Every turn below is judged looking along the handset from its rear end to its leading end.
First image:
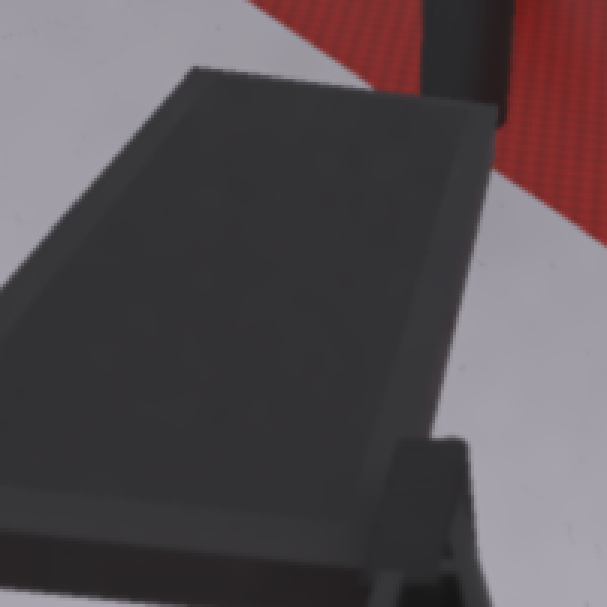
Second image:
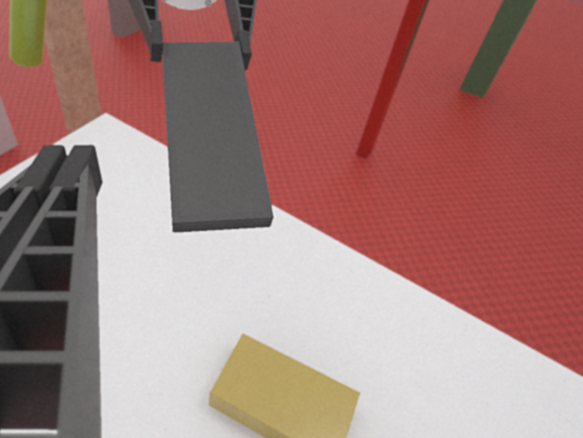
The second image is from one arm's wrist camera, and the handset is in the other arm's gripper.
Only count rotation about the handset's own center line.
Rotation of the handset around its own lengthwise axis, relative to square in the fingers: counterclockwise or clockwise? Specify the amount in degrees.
Clockwise, 8°

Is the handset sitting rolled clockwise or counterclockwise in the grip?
Clockwise
